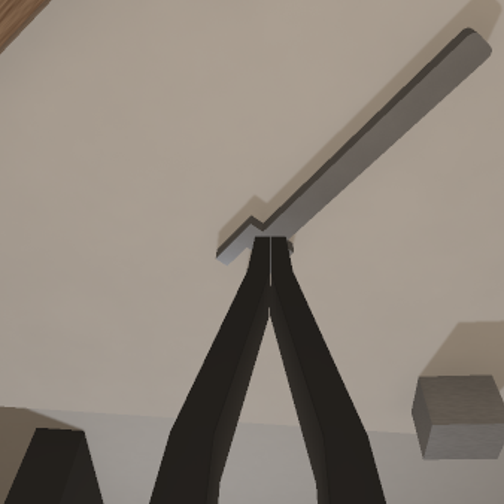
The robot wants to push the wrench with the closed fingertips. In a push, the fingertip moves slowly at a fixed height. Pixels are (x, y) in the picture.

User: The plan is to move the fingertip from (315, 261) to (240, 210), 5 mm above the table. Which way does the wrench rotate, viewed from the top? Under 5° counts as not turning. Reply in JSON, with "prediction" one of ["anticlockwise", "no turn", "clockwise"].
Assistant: {"prediction": "clockwise"}
